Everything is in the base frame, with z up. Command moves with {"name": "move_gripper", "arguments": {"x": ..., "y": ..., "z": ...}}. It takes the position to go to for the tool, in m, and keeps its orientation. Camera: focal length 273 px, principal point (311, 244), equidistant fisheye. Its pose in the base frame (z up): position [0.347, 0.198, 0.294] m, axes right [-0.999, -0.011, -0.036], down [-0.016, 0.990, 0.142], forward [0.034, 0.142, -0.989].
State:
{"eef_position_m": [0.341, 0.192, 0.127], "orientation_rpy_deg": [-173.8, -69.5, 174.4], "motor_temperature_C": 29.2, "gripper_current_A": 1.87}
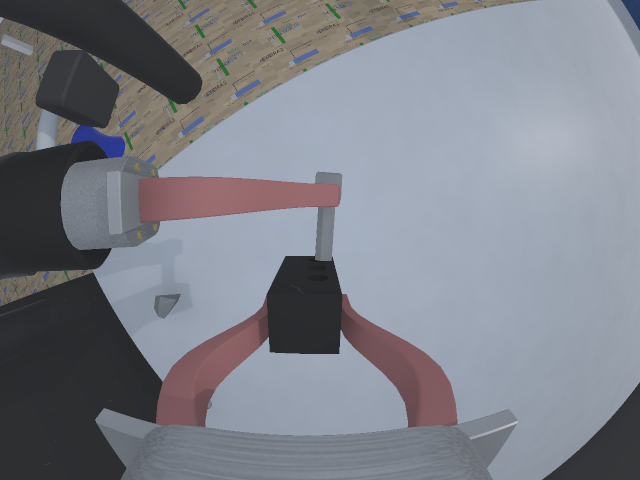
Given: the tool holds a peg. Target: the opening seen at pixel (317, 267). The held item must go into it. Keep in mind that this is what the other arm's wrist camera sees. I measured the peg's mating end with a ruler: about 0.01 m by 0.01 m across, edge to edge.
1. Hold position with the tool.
{"name": "move_gripper", "arguments": {"x": 0.341, "y": 0.192, "z": 0.127}}
